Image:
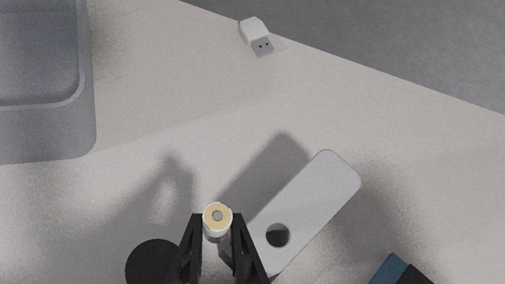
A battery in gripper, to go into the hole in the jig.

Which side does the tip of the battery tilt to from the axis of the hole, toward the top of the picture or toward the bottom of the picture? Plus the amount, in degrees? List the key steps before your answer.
Tip at x=215, y=231
30 mm back along its center line: x=216, y=221
If it were straight, that would be at x=215, y=220
The difference has a component of 1.6 px toward the bottom of the picture
At about 2.67 px/mm, that's 1.6 / 2.67 = 0.6 mm
Its back end leans asin(0.6 / 30) = 1° that way, so its tip points toward the top of the picture
=> up, 1 degree

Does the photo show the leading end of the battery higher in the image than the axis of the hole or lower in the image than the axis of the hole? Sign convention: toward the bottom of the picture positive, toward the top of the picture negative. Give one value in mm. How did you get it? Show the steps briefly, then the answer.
Tip at x=215, y=231, hole at x=277, y=234
Gap along the axis ≈ 12.9 mm
Pushed straight in, it lands at x=215, y=235
Its miss has a component of 0.5 px toward the bottom of the picture
Scale that way ≈ 2.2 px/mm
Offset = 0.5 / 2.2 = 0.2 mm
=> 0.2
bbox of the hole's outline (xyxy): [265, 222, 290, 247]
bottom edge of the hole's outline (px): x=278, y=247
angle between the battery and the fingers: 42 degrees
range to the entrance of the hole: 23.3 cm
